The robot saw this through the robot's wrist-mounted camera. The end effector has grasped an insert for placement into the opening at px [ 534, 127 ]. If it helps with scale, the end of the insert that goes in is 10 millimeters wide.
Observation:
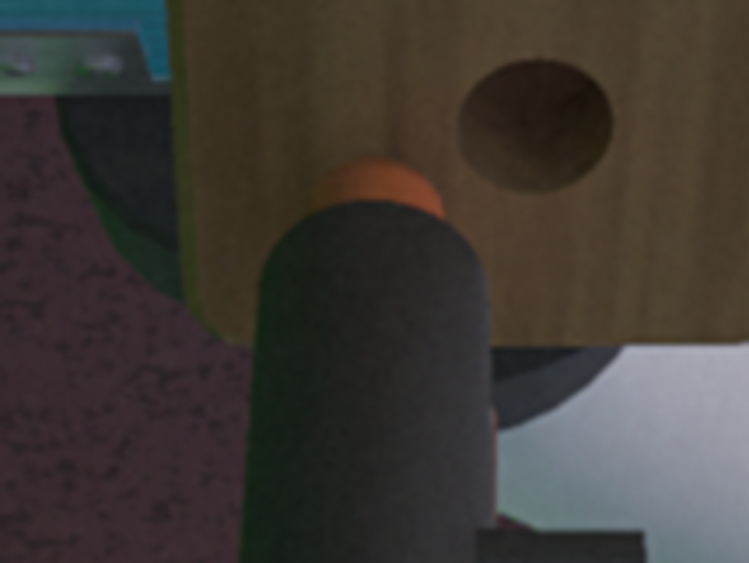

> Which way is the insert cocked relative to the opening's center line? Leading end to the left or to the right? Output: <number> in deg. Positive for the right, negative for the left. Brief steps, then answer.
Leading end at x=374, y=216
30 mm back along its center line: x=369, y=471
If it were straight, that would be at x=376, y=493
The difference has a component of 5.1 px to the left
At about 15.53 px/mm, that's 5.1 / 15.53 = 0.3 mm
Its back end leans asin(0.3 / 30) = 1° that way, so its leading end points to the right
Answer: 1
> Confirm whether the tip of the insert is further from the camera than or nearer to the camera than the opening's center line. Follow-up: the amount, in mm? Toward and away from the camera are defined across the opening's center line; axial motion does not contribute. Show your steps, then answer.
Leading end at x=374, y=216, opening at x=534, y=127
Gap along the axis ≈ 1.0 mm
Pushed straight in, it lands at x=374, y=207
Its miss has a component of 72.0 px further from the camera
Scale that way ≈ 11.97 px/mm
Offset = 72.0 / 11.97 = 6.0 mm
Answer: Further, 6.0 mm
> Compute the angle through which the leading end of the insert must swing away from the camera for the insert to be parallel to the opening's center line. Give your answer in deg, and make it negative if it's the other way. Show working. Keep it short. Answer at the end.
Leading end at x=374, y=216
30 mm back along its center line: x=369, y=471
If it were straight, that would be at x=376, y=493
The difference has a component of 22.1 px nearer to the camera
At about 11.88 px/mm, that's 22.1 / 11.88 = 1.9 mm
Its back end leans asin(1.9 / 30) = 4° that way, so its leading end points further from the camera
Answer: -4
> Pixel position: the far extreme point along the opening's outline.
x=535, y=194
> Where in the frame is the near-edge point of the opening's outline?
x=534, y=58
